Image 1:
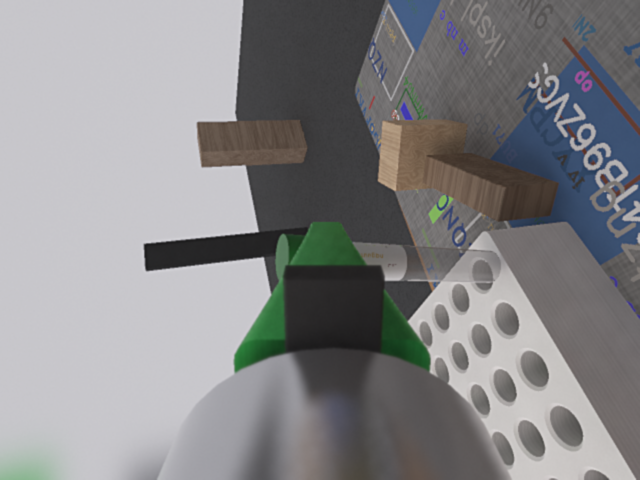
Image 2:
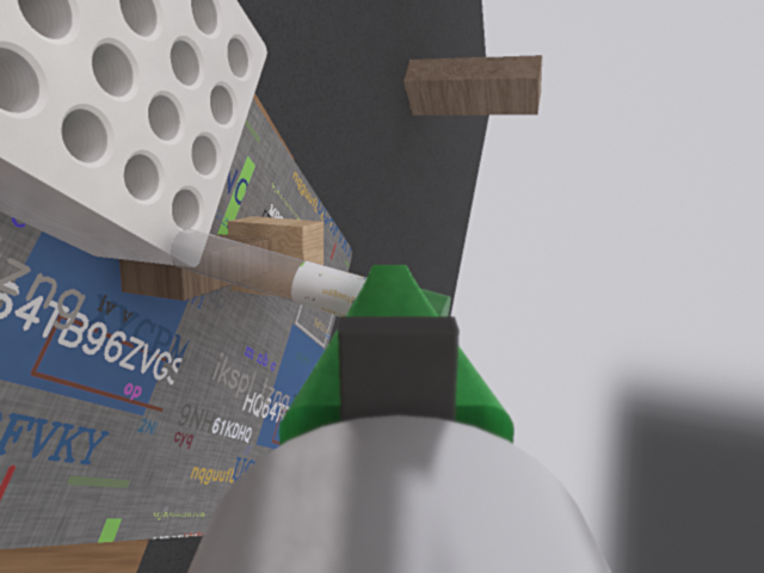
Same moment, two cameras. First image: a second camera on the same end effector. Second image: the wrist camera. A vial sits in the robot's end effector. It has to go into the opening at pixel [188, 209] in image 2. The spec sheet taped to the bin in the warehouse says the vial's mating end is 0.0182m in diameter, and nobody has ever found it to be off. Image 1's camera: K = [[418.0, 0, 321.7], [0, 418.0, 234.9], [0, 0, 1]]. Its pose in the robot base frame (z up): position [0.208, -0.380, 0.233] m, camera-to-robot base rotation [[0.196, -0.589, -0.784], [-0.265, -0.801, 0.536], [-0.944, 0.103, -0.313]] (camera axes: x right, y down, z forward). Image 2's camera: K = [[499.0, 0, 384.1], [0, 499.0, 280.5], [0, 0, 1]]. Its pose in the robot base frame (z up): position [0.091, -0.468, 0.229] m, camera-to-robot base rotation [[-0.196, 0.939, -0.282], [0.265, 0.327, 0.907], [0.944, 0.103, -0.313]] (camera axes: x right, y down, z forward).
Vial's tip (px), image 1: (490, 266)
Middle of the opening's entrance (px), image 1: (480, 275)
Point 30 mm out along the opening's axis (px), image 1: (438, 282)
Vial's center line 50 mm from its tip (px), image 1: (414, 263)
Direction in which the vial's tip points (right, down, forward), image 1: [0.93, 0.06, 0.36]
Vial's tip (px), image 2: (183, 247)
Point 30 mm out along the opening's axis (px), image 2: (242, 213)
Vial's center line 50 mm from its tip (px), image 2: (280, 276)
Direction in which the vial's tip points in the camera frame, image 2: [-0.93, -0.26, 0.25]
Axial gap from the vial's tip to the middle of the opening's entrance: 8.9 mm
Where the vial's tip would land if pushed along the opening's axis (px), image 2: (167, 245)
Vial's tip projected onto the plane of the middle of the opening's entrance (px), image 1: (503, 264)

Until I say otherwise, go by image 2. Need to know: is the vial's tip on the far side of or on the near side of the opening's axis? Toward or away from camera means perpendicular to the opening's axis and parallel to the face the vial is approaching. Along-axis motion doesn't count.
Near side

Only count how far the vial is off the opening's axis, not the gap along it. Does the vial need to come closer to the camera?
No.

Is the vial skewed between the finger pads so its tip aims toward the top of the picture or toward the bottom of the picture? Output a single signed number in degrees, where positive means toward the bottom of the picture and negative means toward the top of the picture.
-10

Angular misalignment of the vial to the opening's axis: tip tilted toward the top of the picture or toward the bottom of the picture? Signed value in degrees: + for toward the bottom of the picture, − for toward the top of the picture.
-9

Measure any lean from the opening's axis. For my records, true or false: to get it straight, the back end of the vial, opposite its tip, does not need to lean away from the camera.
True

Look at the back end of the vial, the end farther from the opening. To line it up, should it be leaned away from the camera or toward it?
Toward it

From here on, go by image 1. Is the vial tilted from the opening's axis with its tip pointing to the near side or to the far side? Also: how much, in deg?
Far side, 4°

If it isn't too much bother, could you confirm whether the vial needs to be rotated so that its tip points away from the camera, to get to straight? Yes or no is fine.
No
